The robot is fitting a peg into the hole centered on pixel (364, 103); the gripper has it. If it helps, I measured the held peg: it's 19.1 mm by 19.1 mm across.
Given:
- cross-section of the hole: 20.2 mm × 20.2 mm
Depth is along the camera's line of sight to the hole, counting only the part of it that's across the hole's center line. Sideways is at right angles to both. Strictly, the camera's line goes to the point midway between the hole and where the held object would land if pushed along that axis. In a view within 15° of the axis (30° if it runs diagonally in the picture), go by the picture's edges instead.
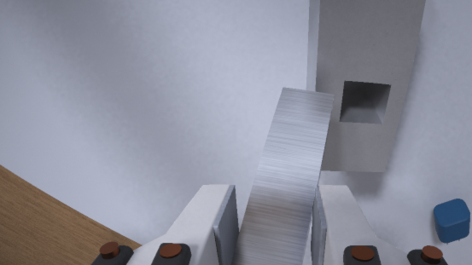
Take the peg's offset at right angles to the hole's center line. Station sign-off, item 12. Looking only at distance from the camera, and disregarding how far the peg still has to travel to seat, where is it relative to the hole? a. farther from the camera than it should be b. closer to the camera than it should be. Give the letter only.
b
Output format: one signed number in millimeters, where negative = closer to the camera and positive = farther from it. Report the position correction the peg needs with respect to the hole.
10
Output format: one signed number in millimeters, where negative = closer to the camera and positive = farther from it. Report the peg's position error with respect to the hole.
-10
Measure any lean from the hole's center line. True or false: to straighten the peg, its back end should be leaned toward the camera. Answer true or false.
true
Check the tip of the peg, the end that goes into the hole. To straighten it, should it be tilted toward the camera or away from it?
Away from it
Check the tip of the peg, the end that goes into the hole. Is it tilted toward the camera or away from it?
Toward the camera
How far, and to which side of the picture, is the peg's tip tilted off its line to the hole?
20° to the right
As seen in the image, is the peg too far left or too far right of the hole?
Too far left
